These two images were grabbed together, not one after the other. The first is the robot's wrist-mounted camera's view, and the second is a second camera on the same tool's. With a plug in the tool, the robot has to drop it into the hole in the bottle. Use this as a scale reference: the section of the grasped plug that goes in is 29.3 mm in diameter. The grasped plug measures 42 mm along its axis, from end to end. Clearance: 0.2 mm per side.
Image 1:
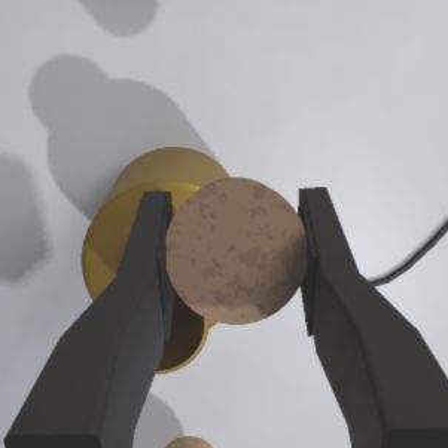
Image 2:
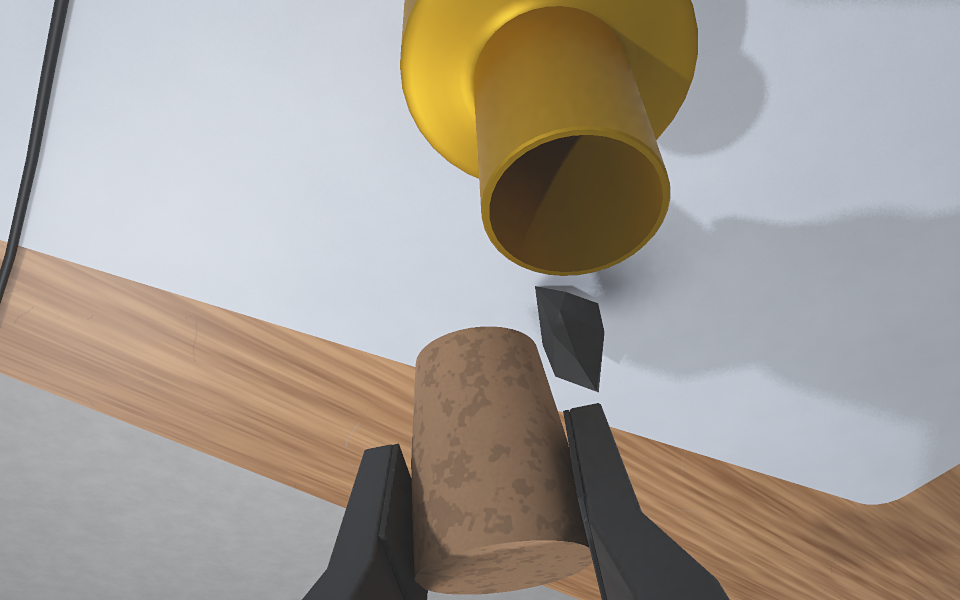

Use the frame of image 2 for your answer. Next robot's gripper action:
Swing the plug's back end 4° to the left and 11° nearer to the camera, pivoting on its leading end. Move the plug 21.0 mm to the right and 33.6 mm nearer to the camera. Then push it straight in.

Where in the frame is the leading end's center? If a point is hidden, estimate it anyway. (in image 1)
x=235, y=223

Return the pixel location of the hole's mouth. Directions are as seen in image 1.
x=154, y=324

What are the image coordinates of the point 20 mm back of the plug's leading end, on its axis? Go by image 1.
x=235, y=235

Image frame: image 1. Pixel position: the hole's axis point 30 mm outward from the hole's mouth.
x=144, y=387

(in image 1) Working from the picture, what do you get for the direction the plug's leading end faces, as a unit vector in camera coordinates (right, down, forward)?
[0.01, 0.08, 1.00]

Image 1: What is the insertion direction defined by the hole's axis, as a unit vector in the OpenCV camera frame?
[-0.03, -0.12, 0.99]

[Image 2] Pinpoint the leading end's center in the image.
x=477, y=359

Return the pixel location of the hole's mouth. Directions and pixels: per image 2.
x=575, y=208

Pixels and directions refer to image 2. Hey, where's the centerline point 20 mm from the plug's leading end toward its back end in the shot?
x=489, y=452

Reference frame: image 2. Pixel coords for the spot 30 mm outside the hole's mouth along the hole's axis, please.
x=601, y=340

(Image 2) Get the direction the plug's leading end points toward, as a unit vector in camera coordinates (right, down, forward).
[-0.12, -0.82, 0.56]

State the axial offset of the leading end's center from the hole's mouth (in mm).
2.6

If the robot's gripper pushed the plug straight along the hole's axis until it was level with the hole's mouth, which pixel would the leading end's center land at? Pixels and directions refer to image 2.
x=476, y=349

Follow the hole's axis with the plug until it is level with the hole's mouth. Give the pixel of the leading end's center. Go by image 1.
x=235, y=220

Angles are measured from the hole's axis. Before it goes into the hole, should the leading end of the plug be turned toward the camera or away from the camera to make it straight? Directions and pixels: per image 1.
toward

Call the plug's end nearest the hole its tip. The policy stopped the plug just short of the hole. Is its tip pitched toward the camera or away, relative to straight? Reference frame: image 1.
Its tip is pitched away from the camera.

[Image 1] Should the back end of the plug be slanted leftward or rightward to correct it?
It should be slanted rightward.
